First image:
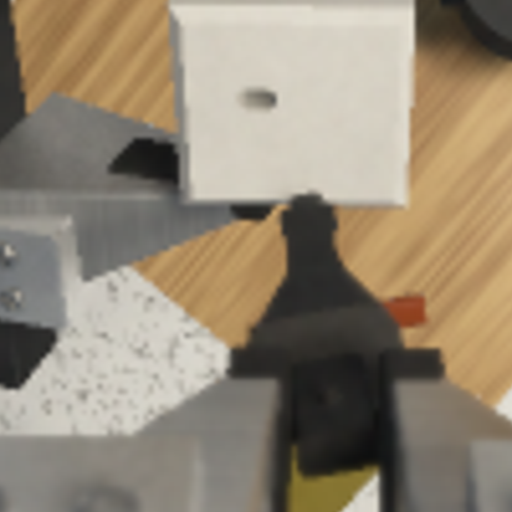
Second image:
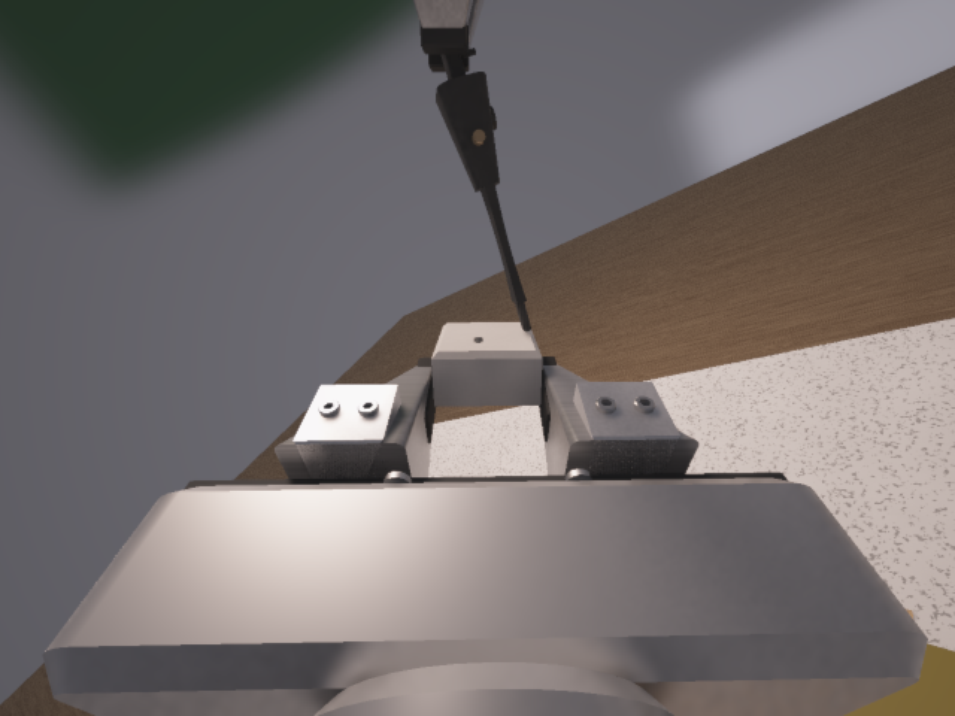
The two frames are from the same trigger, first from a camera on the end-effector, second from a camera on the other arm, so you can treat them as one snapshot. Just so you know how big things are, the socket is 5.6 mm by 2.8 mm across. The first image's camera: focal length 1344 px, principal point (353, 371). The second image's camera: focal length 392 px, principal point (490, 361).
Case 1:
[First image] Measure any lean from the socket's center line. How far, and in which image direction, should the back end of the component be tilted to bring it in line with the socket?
1.9° to the left
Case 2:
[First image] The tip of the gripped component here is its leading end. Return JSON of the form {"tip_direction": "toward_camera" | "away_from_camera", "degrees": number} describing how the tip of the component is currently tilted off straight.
{"tip_direction": "away_from_camera", "degrees": 16.5}
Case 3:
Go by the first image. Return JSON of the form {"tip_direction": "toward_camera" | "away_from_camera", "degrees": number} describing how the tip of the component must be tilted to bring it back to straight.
{"tip_direction": "toward_camera", "degrees": 16.5}
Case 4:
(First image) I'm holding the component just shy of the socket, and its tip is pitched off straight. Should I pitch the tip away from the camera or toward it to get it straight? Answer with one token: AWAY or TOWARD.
TOWARD
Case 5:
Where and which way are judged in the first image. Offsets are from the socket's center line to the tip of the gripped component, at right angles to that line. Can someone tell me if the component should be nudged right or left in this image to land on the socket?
It should be nudged left.
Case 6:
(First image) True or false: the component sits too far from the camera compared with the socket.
True
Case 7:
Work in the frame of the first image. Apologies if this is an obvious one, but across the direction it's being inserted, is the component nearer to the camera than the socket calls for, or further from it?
further
